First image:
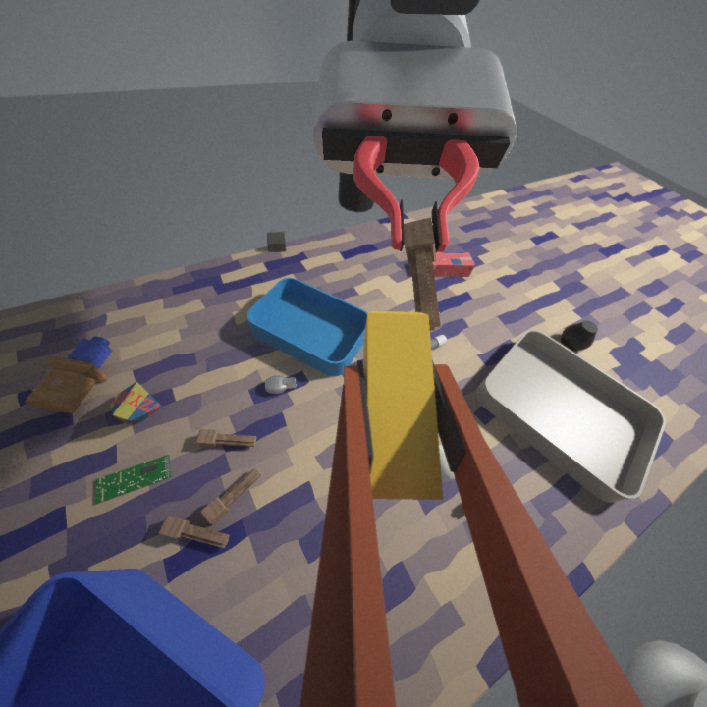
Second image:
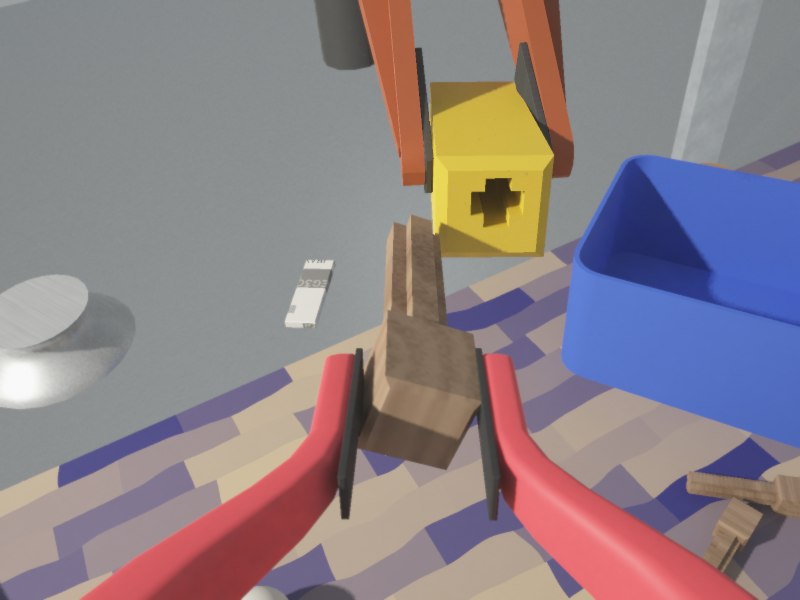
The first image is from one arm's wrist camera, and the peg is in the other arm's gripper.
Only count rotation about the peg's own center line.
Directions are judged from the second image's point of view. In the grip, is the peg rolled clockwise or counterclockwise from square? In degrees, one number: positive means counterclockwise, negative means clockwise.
-20

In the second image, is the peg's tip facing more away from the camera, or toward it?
Away

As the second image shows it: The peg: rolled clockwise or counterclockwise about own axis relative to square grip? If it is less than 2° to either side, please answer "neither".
Clockwise

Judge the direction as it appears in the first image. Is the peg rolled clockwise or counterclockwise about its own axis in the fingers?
Counterclockwise
